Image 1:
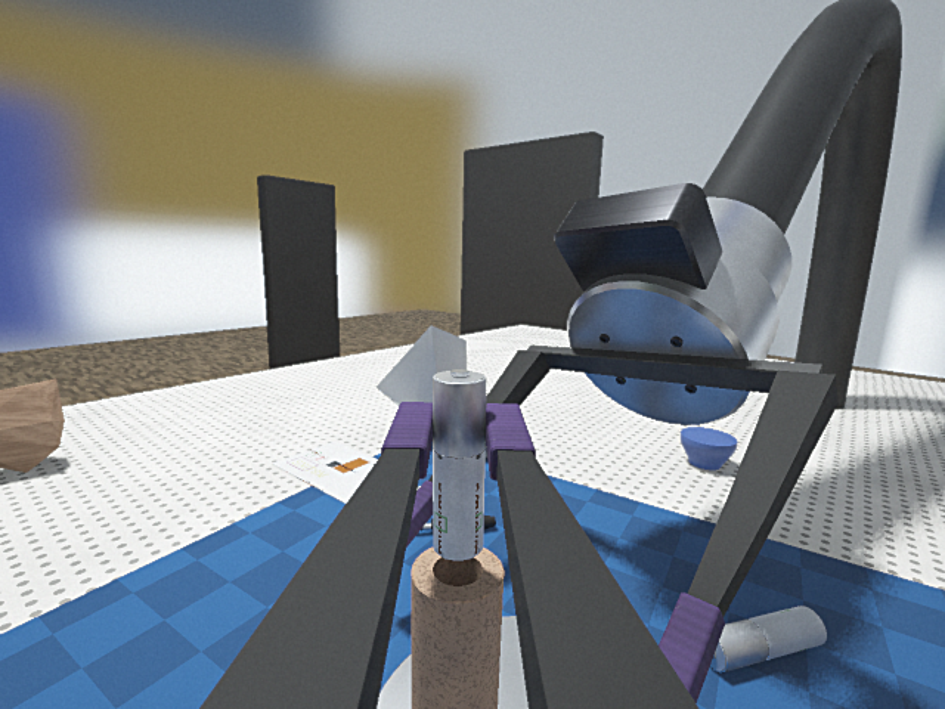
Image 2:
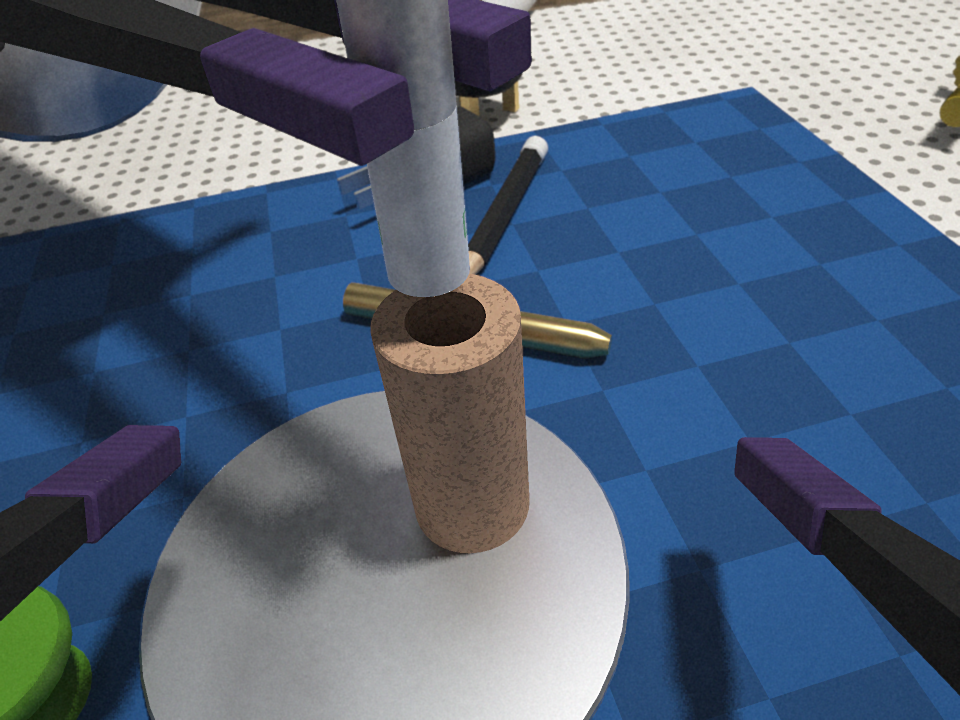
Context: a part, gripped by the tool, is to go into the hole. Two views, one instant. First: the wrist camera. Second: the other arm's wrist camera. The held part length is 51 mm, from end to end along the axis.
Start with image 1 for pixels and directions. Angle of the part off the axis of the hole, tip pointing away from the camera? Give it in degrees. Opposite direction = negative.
-1
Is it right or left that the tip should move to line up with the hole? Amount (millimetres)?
0 mm
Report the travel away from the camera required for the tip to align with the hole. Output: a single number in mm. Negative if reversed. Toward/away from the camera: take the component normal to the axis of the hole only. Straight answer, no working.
3
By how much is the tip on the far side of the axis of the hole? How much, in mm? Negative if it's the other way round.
-3
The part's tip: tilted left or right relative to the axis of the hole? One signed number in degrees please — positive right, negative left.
1
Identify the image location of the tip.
[458, 546]
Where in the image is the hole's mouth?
[457, 568]
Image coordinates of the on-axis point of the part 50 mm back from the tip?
[459, 375]
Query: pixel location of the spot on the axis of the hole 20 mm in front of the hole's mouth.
[459, 507]
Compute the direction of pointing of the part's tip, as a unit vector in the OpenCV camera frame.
[-0.01, 0.98, 0.19]
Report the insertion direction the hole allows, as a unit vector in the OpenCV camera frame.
[-0.03, 0.98, 0.21]
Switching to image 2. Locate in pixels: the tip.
[428, 272]
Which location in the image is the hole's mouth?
[445, 318]
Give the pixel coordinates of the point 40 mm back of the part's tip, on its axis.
[397, 35]
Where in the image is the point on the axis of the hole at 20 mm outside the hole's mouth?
[431, 225]
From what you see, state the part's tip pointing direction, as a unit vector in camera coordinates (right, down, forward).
[0.06, 0.71, 0.70]
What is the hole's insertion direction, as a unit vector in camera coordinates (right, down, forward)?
[0.08, 0.71, 0.70]
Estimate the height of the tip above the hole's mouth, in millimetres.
9 mm
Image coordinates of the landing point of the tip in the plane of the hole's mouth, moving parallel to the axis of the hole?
[435, 312]
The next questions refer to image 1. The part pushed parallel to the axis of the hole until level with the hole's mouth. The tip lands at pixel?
[457, 574]
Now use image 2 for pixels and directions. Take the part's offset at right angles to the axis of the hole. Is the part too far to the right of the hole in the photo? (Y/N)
N
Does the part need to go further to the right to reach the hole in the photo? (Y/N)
Y
